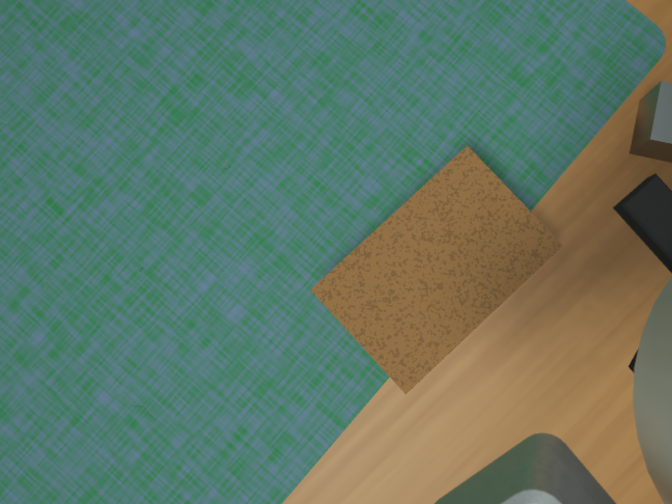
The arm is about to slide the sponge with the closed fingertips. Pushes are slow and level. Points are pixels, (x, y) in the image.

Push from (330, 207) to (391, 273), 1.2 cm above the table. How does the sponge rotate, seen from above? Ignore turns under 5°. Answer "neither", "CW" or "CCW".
CCW
